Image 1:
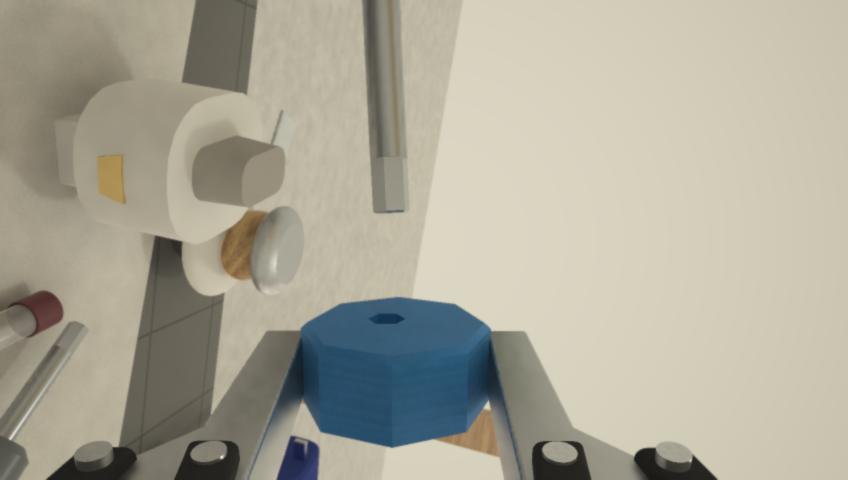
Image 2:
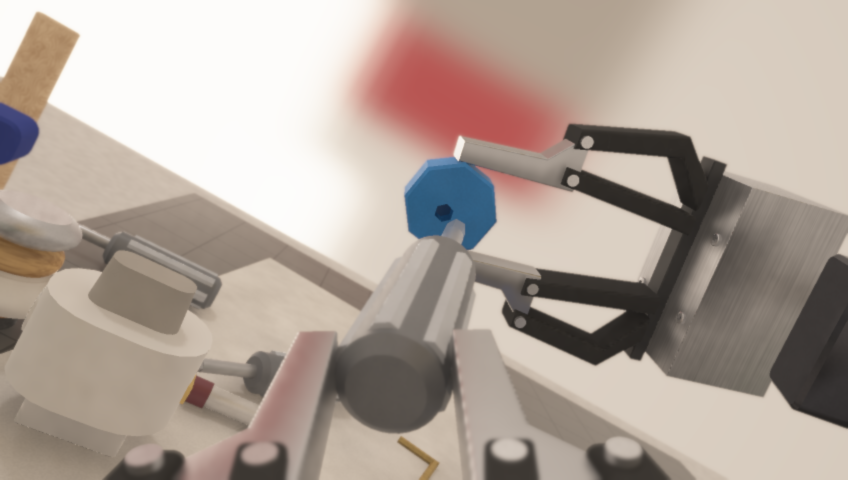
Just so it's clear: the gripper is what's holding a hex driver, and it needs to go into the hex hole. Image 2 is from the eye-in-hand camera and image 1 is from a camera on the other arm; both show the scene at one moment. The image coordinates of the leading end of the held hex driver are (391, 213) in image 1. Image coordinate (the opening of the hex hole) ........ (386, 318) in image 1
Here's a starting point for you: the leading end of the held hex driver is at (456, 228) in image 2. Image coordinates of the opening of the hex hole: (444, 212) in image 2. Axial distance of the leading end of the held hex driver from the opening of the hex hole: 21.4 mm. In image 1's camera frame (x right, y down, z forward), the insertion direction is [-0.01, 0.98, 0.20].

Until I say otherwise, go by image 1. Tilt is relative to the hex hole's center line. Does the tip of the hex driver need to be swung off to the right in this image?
No.

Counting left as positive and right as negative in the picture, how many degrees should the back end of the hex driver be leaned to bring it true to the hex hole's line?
-2.5°

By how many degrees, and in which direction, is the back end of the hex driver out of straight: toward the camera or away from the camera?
10.2°, away from the camera

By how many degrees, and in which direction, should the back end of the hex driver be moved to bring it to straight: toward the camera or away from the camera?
10.2°, toward the camera
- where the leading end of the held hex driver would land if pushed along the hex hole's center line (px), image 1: (392, 323)
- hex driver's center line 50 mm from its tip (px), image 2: (434, 279)
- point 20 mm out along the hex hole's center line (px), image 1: (385, 217)

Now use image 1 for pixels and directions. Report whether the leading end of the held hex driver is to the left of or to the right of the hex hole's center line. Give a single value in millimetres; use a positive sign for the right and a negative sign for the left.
1
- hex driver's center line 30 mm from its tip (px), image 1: (383, 49)

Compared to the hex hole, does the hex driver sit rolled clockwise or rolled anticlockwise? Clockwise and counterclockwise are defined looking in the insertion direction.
anticlockwise
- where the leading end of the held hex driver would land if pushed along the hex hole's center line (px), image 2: (452, 212)
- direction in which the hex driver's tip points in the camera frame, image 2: [0.17, -0.30, 0.94]
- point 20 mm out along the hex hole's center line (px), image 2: (446, 227)

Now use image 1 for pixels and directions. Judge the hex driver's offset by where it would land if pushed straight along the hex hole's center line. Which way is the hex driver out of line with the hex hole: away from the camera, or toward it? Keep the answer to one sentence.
It is out of line toward the camera.

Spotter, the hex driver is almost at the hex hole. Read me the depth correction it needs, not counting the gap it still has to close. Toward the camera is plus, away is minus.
-3 mm
